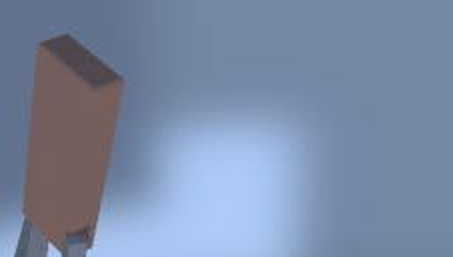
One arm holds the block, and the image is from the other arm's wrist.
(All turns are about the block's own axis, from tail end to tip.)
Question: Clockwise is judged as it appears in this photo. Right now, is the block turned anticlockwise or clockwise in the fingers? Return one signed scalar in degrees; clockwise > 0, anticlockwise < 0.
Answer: -19
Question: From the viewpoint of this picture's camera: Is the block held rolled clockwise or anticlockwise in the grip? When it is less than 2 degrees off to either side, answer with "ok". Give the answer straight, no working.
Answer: Anticlockwise
